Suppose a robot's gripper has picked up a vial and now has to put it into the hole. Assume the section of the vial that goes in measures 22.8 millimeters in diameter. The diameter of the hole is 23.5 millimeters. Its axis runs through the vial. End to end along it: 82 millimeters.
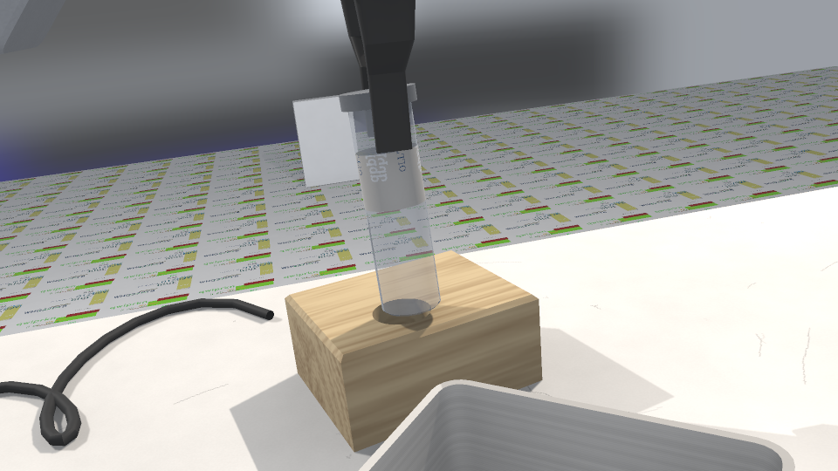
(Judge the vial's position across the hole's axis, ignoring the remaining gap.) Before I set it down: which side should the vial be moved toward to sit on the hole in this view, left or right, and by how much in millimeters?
Left, 4.1 millimeters
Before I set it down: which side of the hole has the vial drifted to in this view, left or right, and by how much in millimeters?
Right, 4.1 millimeters
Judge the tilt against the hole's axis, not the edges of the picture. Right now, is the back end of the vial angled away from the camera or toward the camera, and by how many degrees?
Away from the camera, 4 degrees
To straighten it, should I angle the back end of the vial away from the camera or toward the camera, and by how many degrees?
Toward the camera, 4 degrees
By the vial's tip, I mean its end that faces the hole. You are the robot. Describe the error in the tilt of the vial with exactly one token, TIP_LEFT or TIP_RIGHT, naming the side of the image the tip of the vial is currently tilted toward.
TIP_RIGHT
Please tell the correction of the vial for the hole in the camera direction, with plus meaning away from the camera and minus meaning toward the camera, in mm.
+5.7 mm
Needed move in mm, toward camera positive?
-5.7 mm
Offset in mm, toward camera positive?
5.7 mm
